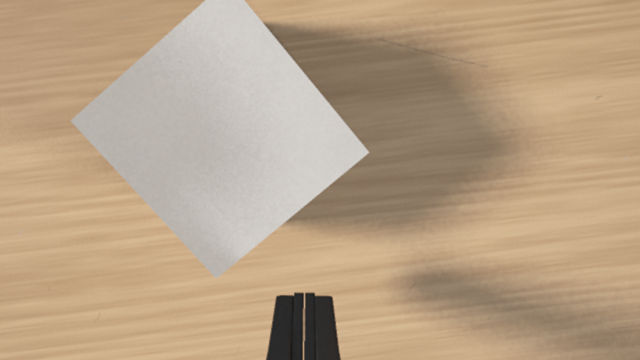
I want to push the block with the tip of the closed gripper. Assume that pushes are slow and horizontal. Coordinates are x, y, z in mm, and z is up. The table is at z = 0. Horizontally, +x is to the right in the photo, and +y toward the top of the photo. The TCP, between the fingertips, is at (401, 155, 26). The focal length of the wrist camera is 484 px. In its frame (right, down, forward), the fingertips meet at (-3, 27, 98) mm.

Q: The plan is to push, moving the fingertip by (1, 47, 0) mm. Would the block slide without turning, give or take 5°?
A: No

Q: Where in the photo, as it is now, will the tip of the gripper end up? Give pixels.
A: (308, 72)

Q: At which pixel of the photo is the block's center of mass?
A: (238, 129)

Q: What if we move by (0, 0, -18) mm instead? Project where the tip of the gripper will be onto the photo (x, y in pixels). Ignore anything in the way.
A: (304, 278)

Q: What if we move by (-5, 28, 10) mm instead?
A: (271, 183)

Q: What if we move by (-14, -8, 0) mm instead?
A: (233, 351)

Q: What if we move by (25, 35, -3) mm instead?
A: (428, 137)
